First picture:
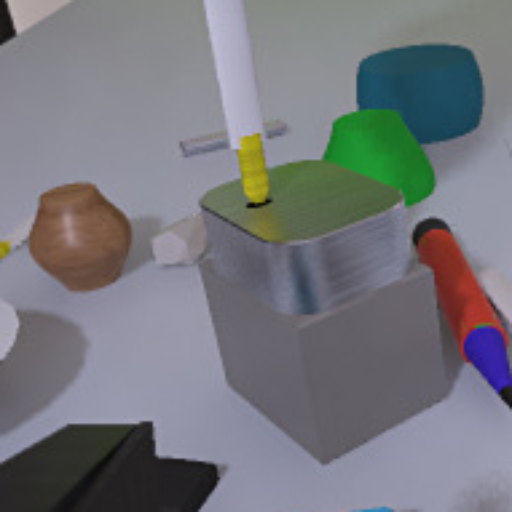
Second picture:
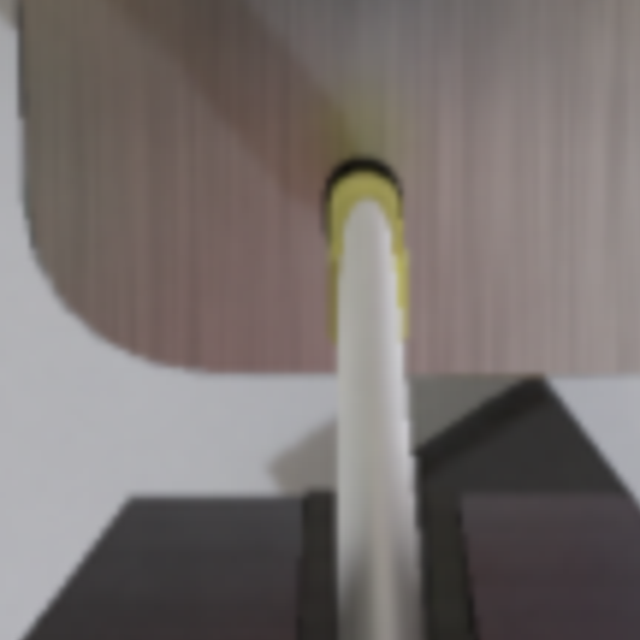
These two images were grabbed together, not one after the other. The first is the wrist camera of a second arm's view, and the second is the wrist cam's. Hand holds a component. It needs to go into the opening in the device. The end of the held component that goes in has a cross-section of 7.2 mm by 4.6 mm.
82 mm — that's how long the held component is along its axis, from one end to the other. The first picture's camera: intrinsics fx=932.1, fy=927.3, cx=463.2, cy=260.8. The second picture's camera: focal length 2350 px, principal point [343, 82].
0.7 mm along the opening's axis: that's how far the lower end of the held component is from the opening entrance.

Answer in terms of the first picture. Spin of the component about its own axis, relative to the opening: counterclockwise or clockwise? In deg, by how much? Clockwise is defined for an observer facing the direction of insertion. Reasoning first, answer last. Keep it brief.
Across its leading end, its midline runs from [252, 202] to [265, 198]
Matched to the opening, that would run from [252, 202] to [265, 198]
So it's rolled about 0°
Final answer: 0°
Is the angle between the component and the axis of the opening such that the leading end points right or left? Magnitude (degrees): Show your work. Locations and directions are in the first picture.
Leading end at [258, 200]
50 mm back along its center line: [226, 15]
If it were straight, that would be at [221, 16]
The difference has a component of 5.4 px right
At about 4.11 px/mm, that's 5.4 / 4.11 = 1.3 mm
Its back end leans asin(1.3 / 50) = 1° that way, so its leading end points left
Final answer: 1° left
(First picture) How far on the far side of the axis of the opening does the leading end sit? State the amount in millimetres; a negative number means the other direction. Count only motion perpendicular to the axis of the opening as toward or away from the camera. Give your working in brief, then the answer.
The first picture: leading end at [258, 200], opening at [259, 203]
The second picture: leading end at [364, 215], opening at [362, 212]
Let g be the gap along the axis, d the offset away from the first picture's camera, and s the offset to the right in the first picture
s ≈ 0.1 mm
In the first picture it looks 0.6 mm out along the axis: 0.93 g + 0.36 d = 0.6
In the second picture it looks 0.1 mm across the axis (right is positive): -0.9 d + 0.44 s = 0.1
Solving: g = 0.7 mm, d = -0.1 mm
Final answer: -0.1
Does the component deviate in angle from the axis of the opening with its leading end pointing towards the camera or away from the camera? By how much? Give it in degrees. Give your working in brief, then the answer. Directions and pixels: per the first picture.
If it were straight, the component would be seen about 69° from end-on
It's seen about 70° from end-on
Its back end leans 70 - 69 = 1° away from the camera, so its leading end points towards the camera
Final answer: 1° towards
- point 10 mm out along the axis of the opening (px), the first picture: [252, 169]
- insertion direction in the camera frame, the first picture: [0.09, 0.89, 0.45]
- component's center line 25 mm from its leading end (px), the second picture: [368, 334]
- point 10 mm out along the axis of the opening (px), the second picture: [364, 259]
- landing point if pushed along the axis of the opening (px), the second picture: [364, 211]
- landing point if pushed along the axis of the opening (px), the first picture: [259, 203]
